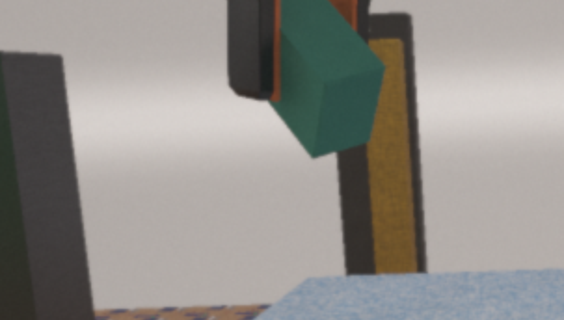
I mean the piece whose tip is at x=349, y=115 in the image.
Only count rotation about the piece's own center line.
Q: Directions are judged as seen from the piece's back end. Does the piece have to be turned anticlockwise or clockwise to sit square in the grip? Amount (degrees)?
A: 14.6 degrees anticlockwise
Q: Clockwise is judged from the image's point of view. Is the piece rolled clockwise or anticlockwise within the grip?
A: anticlockwise
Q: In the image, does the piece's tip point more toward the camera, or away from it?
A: toward
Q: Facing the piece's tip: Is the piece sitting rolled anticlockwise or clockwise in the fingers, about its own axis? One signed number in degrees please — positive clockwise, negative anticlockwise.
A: -14.6
